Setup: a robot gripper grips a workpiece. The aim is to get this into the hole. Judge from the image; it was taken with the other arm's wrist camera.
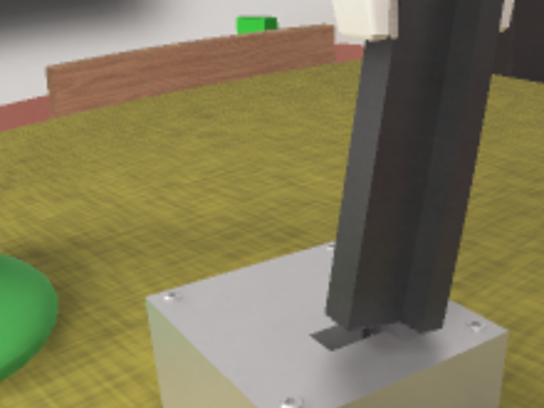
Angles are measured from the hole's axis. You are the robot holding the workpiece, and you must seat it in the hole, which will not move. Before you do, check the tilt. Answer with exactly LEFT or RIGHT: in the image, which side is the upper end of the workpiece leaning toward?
RIGHT
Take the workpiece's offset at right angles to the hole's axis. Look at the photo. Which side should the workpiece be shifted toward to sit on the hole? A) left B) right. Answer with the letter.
A
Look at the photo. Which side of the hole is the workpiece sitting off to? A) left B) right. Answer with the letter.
B
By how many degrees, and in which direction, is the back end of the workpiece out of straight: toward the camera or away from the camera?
7°, away from the camera
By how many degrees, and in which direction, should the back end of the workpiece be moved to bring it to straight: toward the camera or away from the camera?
7°, toward the camera
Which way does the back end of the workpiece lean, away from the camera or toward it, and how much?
Away from the camera, 7 degrees.
